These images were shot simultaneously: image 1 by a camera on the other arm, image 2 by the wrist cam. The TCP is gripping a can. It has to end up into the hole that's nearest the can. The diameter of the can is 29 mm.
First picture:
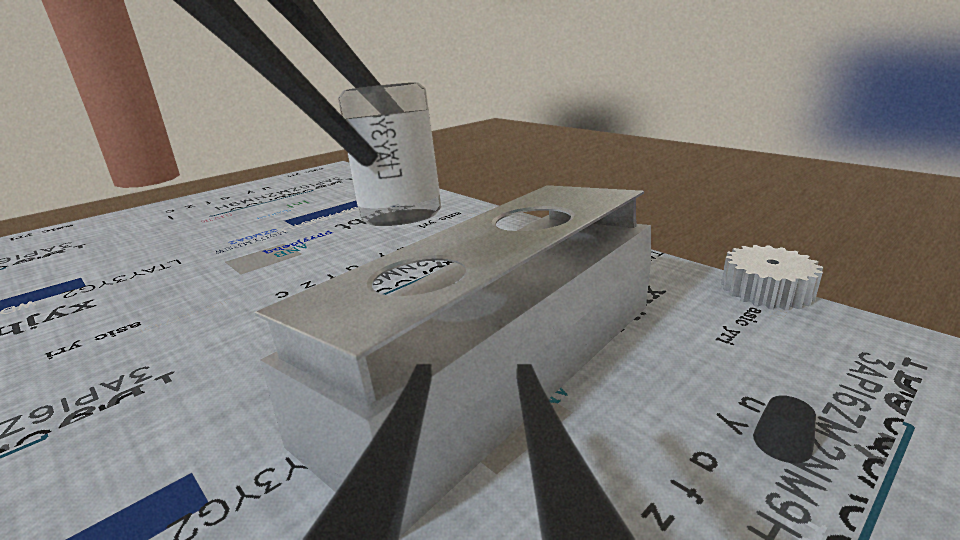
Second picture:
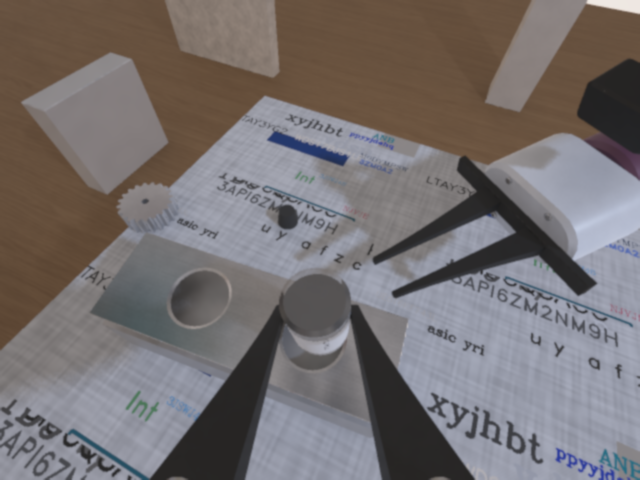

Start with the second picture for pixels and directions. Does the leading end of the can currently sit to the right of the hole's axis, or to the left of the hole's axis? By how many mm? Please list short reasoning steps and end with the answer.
Leading end at (320, 326), hole at (312, 337)
Gap along the axis ≈ 24.0 mm
Pushed straight in, it lands at (320, 336)
Its miss has a component of 7.7 px to the right
Scale that way ≈ 1.71 px/mm
Offset = 7.7 / 1.71 = 4.5 mm
So: 4.5 mm right
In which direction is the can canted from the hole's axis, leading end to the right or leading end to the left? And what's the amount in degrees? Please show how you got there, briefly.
Leading end at (320, 326)
30 mm back along its center line: (316, 309)
If it were straight, that would be at (320, 309)
The difference has a component of 3.7 px to the left
At about 2.31 px/mm, that's 3.7 / 2.31 = 1.6 mm
Its tail end leans asin(1.6 / 30) = 3° that way, so its leading end points to the right
So: 3° right
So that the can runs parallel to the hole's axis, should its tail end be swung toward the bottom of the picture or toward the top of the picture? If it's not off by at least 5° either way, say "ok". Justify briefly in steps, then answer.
Leading end at (320, 326)
30 mm back along its center line: (316, 309)
If it were straight, that would be at (320, 309)
The difference has a component of 0.1 px toward the top of the picture
At about 2.25 px/mm, that's 0.1 / 2.25 = 0.0 mm
Its tail end leans asin(0.0 / 30) = 0° that way
So: ok
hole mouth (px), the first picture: (418, 273)
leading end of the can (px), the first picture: (401, 217)
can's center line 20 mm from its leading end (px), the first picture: (392, 160)
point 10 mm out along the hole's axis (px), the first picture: (414, 249)
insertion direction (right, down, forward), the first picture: [0.13, 0.92, 0.36]
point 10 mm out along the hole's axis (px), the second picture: (312, 333)
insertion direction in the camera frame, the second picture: [0.00, 0.47, 0.88]
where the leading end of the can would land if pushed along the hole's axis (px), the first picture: (413, 278)
